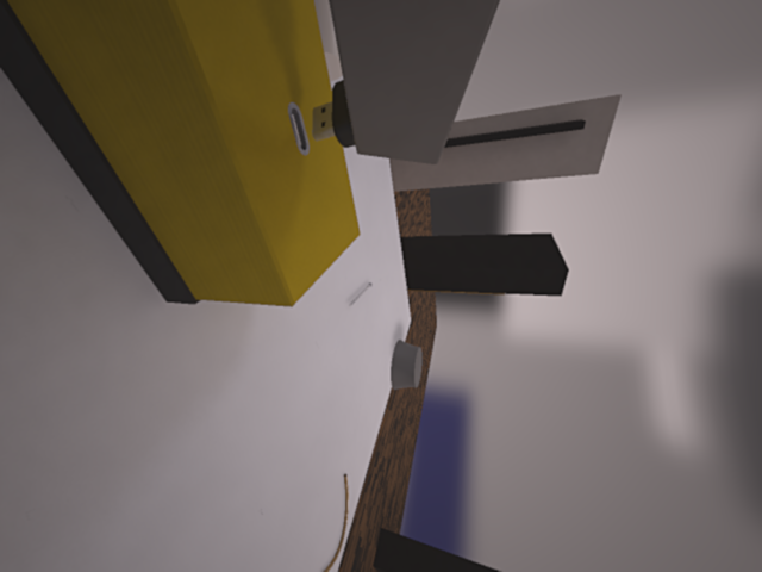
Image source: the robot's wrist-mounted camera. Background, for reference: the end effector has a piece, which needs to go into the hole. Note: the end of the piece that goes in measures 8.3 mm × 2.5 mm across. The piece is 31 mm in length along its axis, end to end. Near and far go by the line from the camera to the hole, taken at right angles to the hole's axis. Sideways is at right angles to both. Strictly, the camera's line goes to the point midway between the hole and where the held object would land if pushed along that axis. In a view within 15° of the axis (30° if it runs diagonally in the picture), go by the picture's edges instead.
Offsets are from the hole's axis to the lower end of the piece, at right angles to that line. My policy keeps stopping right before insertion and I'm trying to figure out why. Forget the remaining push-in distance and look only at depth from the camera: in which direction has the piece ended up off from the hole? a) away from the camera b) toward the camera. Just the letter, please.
a
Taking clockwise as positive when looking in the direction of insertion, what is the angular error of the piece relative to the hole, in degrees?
39°
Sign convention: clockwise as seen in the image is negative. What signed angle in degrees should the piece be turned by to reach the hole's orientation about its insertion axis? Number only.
39
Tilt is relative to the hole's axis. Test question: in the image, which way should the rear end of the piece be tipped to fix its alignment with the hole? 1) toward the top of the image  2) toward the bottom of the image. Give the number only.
2
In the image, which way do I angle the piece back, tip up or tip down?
Tip up
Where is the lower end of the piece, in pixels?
(314, 124)
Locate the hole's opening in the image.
(299, 130)
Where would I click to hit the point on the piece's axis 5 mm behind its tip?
(332, 119)
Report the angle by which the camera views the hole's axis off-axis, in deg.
58°
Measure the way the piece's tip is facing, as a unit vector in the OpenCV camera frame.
[-0.93, 0.06, 0.36]
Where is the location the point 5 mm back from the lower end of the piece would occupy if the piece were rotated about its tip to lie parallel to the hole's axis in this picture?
(332, 121)
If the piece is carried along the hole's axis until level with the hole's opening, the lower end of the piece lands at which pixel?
(303, 126)
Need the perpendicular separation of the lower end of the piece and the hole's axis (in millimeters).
2 mm
